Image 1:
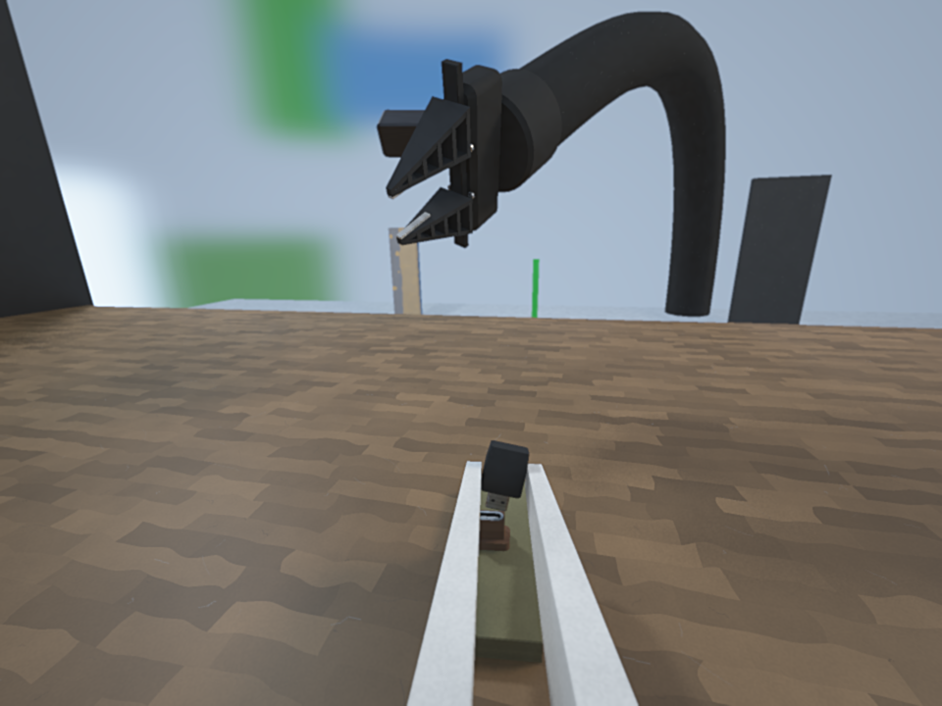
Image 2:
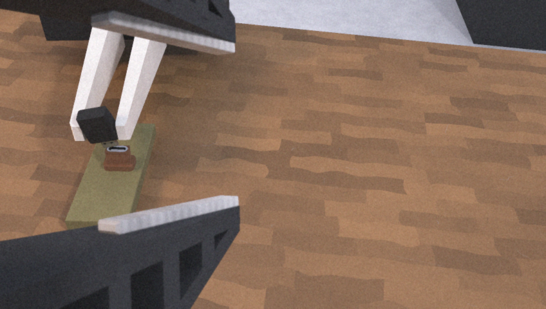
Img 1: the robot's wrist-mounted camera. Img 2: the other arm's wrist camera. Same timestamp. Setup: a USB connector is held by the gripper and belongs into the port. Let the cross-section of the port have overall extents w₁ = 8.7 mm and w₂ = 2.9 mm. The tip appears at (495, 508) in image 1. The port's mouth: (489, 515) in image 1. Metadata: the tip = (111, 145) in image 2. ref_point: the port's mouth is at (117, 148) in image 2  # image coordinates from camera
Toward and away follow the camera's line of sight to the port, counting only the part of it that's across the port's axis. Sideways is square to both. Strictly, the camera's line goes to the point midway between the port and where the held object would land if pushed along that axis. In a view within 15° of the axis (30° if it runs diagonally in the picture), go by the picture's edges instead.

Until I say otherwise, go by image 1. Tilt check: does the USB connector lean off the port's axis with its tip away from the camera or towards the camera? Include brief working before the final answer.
If it were straight, the USB connector would be seen about 52° from end-on
It's seen about 63° from end-on
Its top leans 63 - 52 = 11° away from the camera, so its tip points towards the camera
Answer: Towards

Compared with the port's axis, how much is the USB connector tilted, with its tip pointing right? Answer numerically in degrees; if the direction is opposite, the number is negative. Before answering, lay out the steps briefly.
Tip at (495, 508)
20 mm back along its center line: (507, 457)
If it were straight, that would be at (495, 460)
The difference has a component of 11.9 px right
At about 2.79 px/mm, that's 11.9 / 2.79 = 4.3 mm
Its top leans asin(4.3 / 20) = 12° that way, so its tip points left
Answer: -12

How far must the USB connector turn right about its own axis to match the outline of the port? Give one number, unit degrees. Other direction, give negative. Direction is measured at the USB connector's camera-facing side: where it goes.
-3

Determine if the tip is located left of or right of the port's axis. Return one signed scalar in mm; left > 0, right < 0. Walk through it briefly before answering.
Tip at (495, 508), port at (489, 515)
Gap along the axis ≈ 2.7 mm
Pushed straight in, it lands at (495, 514)
Its miss has a component of 6.8 px right
Scale that way ≈ 2.7 px/mm
Offset = 6.8 / 2.7 = 2.5 mm
Answer: -2.5

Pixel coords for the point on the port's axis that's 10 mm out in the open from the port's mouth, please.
(488, 492)

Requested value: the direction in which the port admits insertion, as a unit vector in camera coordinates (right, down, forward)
[0.02, 0.96, 0.28]

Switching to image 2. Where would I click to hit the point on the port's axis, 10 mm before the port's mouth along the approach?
(114, 133)

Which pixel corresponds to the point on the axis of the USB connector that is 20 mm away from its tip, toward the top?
(94, 119)

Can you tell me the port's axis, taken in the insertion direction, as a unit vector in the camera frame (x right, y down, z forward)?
[-0.05, 0.77, 0.64]

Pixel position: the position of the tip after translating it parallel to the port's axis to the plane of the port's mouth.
(112, 149)

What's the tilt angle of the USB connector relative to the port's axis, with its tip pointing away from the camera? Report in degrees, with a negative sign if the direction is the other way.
6

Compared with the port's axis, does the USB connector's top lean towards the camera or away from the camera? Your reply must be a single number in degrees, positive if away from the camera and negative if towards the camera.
-6
